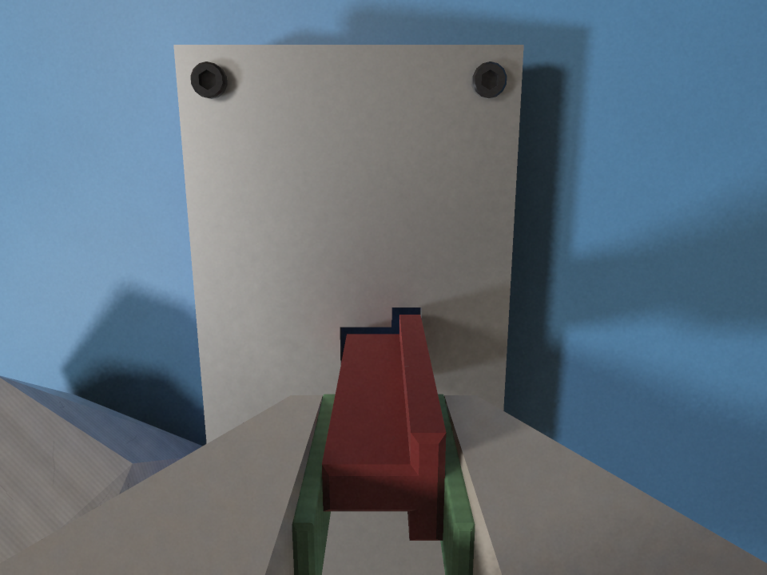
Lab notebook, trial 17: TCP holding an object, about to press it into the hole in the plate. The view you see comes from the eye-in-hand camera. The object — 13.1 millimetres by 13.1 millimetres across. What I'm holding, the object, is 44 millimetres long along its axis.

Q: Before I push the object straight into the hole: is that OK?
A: Yes. It's lined up and straight, so push it straight in.

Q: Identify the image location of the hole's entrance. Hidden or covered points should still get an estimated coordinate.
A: (380, 346)

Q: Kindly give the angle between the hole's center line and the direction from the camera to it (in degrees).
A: 19.9 deg

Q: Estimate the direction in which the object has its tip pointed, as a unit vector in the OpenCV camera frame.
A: [0.00, -0.24, 0.97]

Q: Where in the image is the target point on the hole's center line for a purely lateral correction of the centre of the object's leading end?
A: (380, 348)

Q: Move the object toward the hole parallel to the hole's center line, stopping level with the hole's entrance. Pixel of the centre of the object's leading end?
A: (383, 345)

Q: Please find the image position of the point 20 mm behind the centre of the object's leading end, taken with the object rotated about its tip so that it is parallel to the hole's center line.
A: (383, 394)
